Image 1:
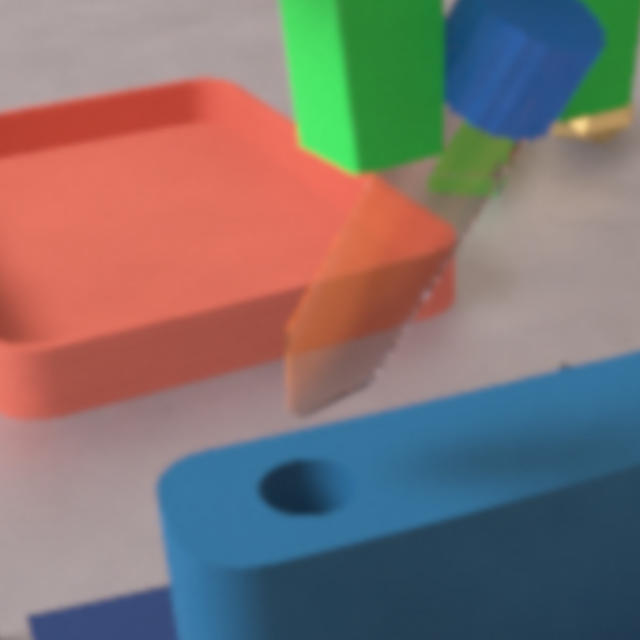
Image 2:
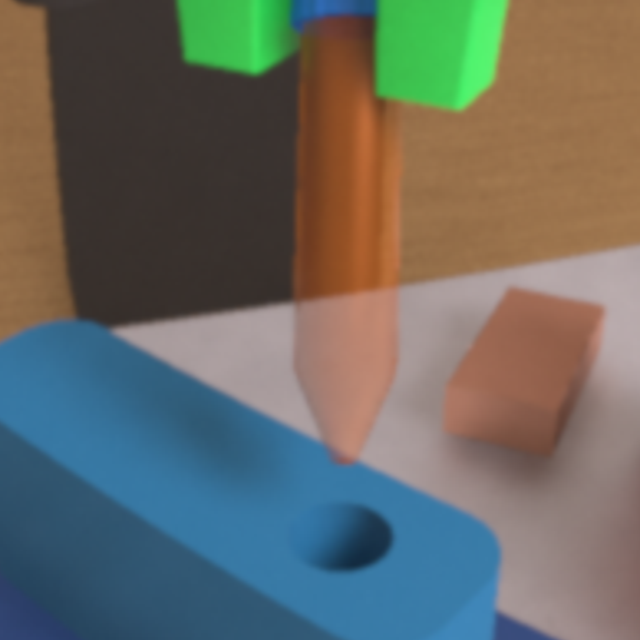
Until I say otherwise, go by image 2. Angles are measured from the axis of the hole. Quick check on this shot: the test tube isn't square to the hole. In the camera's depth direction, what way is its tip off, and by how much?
Toward the camera, 29.6°
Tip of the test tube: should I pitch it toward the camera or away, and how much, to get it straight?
Away, 29.6°
